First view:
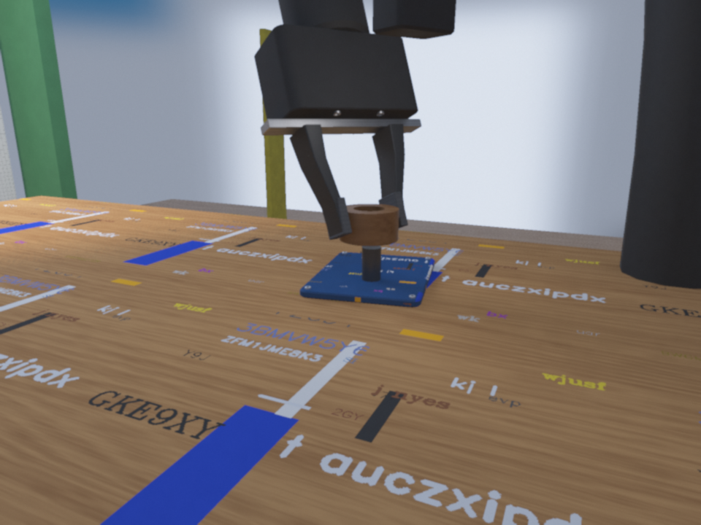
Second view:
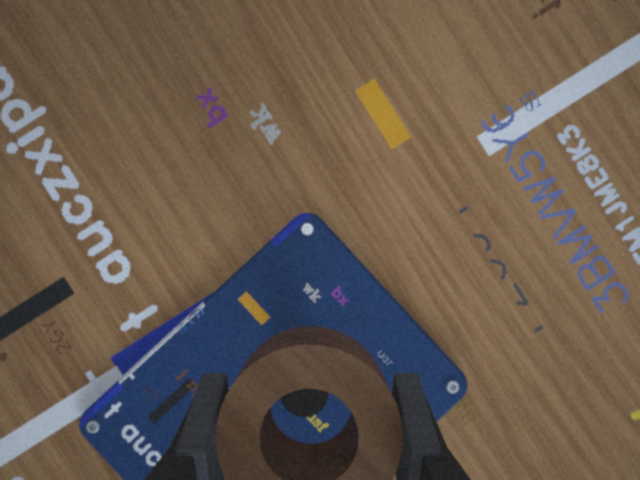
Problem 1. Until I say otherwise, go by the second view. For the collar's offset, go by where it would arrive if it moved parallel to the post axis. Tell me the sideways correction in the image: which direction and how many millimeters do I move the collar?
Left, 2 mm
